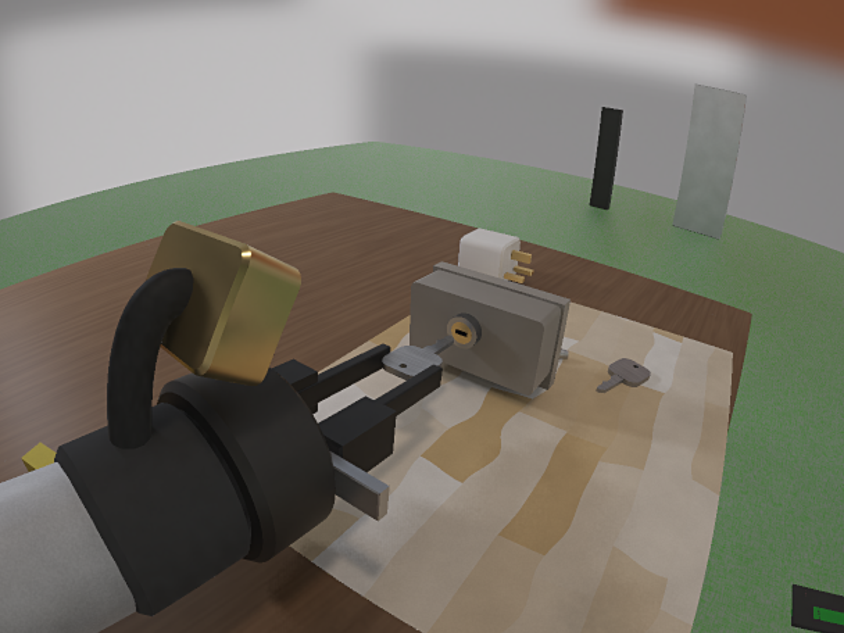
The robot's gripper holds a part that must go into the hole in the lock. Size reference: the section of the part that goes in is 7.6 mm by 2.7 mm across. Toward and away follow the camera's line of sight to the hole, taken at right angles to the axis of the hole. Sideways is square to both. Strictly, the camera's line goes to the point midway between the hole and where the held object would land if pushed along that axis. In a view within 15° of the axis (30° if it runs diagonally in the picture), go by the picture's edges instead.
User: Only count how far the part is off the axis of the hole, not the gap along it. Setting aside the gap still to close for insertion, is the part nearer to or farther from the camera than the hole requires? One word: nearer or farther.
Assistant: farther
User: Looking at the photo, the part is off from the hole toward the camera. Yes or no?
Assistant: No
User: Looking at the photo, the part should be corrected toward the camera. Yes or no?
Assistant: Yes
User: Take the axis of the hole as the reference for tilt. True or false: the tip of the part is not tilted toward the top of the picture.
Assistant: True
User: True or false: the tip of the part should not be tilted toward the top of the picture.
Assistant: False
